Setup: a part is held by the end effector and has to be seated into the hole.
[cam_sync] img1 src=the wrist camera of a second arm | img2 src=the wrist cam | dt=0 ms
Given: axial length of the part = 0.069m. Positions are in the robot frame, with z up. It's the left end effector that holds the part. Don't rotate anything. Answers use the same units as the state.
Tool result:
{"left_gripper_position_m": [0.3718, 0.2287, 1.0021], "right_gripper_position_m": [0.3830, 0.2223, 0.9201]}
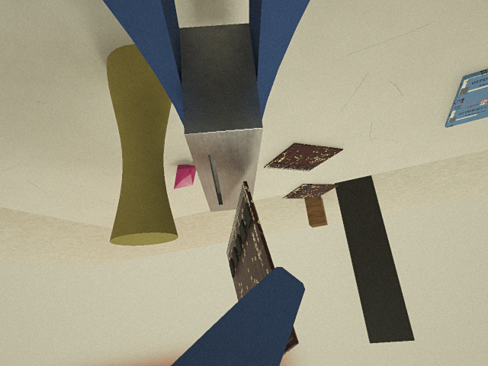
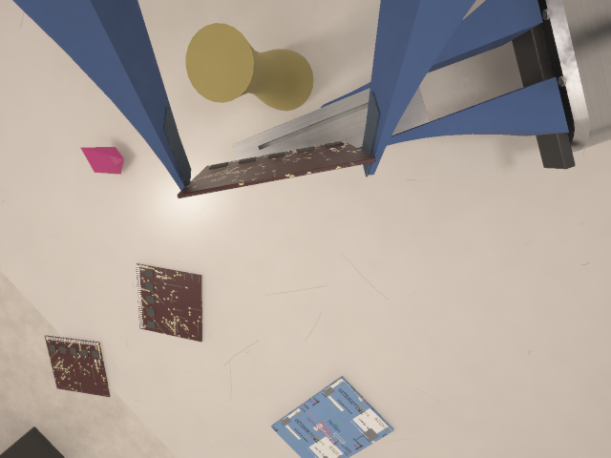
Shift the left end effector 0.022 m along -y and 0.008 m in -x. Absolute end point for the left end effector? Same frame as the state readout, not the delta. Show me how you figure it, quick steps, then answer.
Now at [0.3718, 0.2287, 1.0021]
Move by [-0.0080, -0.0220, 0.0000]
x: 0.3718 - 0.0080 = 0.3638
y: 0.2287 - 0.0220 = 0.2067
z: 1.0021 + 0.0000 = 1.0021
Answer: [0.3638, 0.2067, 1.0021]
